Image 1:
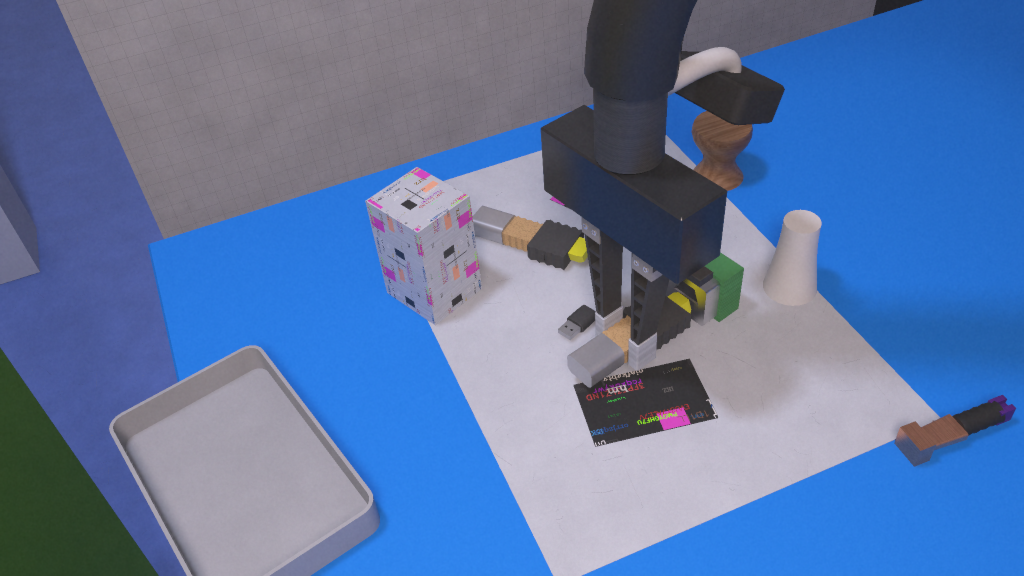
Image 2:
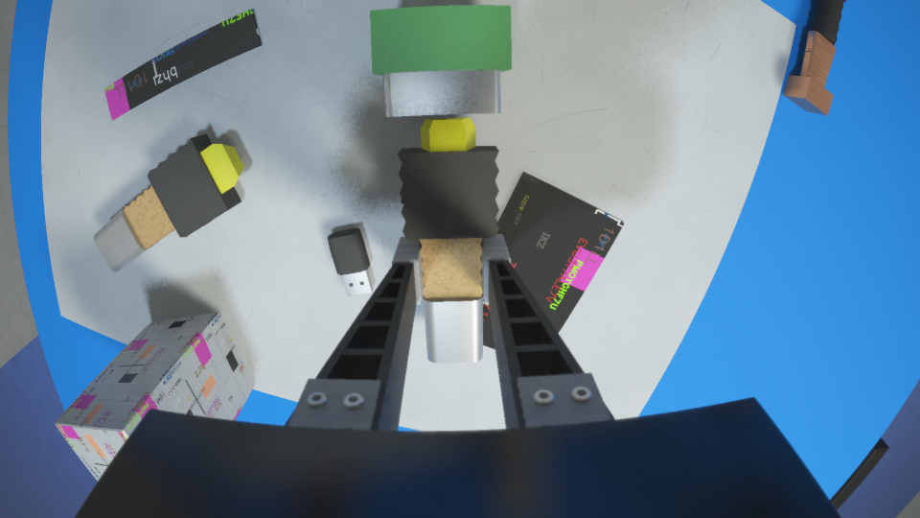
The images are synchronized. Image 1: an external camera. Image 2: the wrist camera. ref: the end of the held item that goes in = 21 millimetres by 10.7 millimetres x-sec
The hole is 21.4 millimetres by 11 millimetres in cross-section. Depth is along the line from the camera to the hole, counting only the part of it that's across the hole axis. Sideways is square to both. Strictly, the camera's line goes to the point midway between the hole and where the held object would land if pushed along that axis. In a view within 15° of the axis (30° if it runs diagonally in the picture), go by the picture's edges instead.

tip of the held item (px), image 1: (683, 299)
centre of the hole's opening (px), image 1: (686, 290)
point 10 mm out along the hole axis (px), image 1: (676, 297)
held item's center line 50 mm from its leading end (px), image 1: (633, 334)
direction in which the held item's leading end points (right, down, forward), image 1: [0.78, -0.47, 0.41]
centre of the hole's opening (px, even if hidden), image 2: (446, 112)
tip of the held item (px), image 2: (447, 118)
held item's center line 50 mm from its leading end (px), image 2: (451, 245)
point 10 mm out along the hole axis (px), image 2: (447, 140)
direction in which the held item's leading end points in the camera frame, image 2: [-0.02, -0.92, -0.39]
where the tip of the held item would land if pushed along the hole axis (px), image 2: (447, 111)
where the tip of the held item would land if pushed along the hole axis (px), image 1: (686, 298)
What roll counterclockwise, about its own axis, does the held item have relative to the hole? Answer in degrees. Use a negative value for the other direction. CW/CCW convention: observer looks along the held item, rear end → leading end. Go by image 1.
0
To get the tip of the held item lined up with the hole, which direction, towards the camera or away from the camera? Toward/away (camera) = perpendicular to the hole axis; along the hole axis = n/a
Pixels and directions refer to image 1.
towards
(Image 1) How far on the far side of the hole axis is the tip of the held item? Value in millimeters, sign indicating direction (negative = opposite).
6.3
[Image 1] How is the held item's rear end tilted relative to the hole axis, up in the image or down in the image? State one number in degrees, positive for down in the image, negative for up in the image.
0
